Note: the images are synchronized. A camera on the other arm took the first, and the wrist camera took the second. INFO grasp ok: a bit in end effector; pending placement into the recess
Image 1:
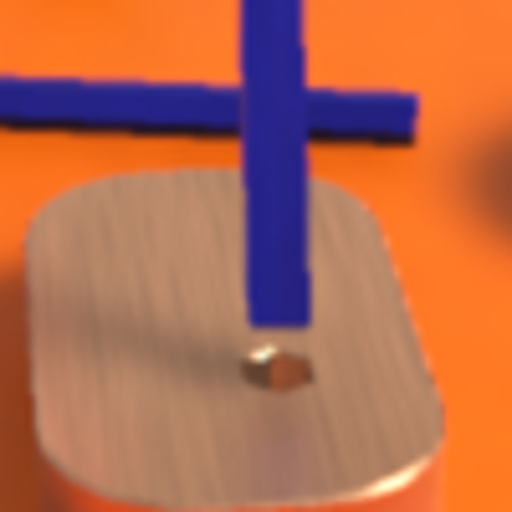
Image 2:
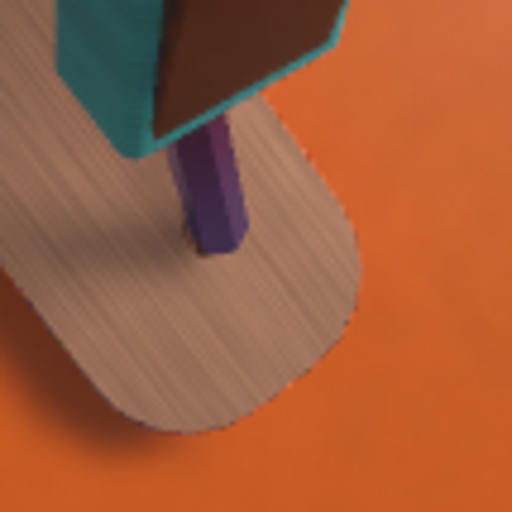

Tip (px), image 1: (278, 329)
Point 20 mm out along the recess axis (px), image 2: (254, 243)
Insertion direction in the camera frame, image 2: [-0.11, -0.09, 0.99]
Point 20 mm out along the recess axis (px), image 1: (281, 152)
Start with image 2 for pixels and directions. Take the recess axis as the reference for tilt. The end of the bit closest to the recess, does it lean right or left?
It leans right.
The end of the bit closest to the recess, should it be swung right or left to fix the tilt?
It should be swung left.
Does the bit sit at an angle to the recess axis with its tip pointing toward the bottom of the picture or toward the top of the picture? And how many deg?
Down, 23°
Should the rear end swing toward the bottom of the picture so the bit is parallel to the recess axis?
Yes
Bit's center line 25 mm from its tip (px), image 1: (271, 20)
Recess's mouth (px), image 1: (277, 371)
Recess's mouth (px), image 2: (212, 227)
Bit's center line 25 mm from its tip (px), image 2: (196, 138)
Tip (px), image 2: (219, 230)
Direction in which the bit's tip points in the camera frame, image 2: [0.16, 0.30, 0.94]
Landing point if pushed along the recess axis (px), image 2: (212, 227)
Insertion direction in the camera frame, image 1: [-0.01, 0.88, 0.47]
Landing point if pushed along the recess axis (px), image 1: (277, 371)
